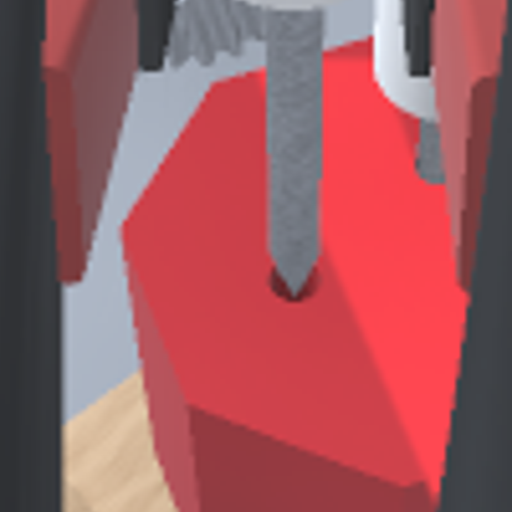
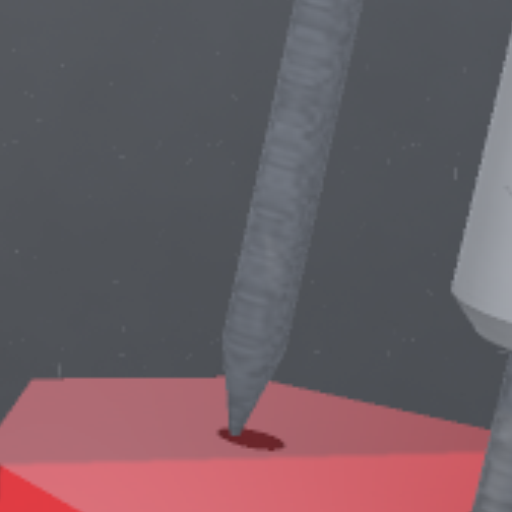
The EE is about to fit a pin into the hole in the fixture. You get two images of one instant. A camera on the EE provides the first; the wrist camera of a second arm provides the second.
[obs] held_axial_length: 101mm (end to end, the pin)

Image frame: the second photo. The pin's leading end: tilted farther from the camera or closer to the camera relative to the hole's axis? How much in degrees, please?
0°

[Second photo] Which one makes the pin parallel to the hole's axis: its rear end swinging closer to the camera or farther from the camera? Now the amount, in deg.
0°

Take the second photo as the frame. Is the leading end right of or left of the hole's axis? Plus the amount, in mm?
Left, 1.1 mm

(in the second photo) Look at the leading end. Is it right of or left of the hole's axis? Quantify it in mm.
Left, 1.1 mm
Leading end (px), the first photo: [294, 290]
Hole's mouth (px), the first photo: [295, 279]
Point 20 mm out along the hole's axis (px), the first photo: [295, 128]
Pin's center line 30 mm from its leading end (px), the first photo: [294, 46]
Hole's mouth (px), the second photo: [251, 438]
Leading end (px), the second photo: [234, 434]
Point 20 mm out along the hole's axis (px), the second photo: [318, 132]
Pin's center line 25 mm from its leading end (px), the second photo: [318, 46]
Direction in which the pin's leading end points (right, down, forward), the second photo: [-0.24, 0.94, 0.22]
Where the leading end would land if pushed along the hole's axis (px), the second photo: [233, 436]
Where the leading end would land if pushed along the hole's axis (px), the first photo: [294, 291]
